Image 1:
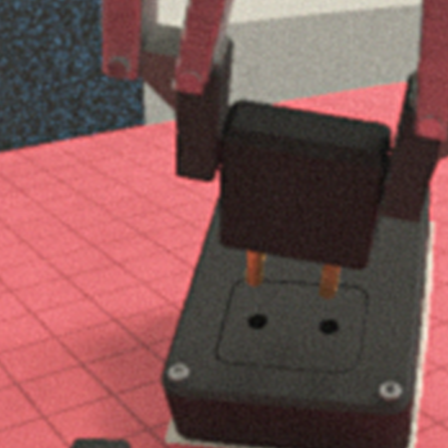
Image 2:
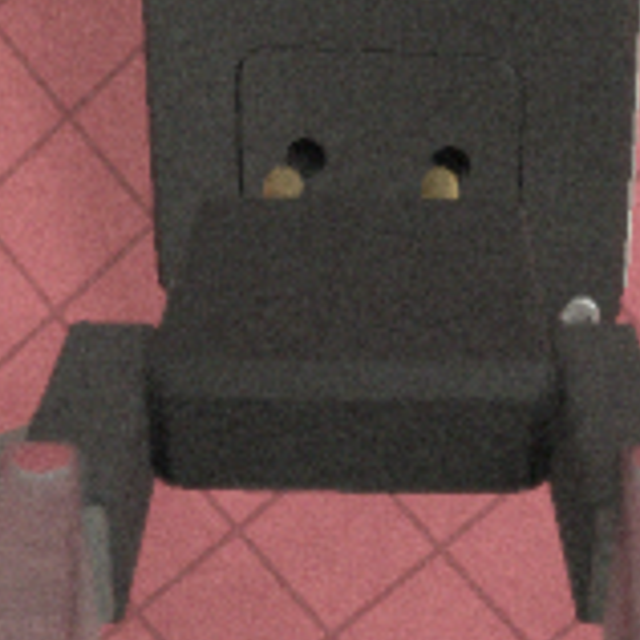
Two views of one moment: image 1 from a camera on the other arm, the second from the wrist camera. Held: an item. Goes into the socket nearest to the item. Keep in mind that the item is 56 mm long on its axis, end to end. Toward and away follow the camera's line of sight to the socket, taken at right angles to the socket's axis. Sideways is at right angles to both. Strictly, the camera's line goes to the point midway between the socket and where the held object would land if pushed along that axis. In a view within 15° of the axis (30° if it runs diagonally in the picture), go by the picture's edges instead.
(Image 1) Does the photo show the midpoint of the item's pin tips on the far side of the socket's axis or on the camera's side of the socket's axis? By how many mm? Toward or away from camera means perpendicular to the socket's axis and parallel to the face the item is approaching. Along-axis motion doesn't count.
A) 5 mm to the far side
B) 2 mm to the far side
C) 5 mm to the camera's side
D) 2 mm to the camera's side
B
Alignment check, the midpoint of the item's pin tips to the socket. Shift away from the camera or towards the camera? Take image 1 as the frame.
Towards
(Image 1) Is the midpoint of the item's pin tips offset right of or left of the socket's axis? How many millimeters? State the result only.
0 mm
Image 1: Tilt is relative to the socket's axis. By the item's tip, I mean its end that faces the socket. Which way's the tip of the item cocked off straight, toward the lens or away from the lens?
Away
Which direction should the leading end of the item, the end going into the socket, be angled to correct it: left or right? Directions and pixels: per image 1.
right
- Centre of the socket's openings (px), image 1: [293, 324]
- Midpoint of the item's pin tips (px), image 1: [290, 287]
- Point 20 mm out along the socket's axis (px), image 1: [287, 272]
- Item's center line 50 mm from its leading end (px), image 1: [306, 144]
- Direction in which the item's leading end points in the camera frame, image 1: [-0.09, 0.67, 0.74]
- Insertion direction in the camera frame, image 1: [0.06, 0.72, 0.69]
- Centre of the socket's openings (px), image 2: [377, 162]
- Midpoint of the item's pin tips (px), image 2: [361, 182]
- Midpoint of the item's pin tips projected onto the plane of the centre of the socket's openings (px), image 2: [377, 148]
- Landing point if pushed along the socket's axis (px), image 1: [294, 318]
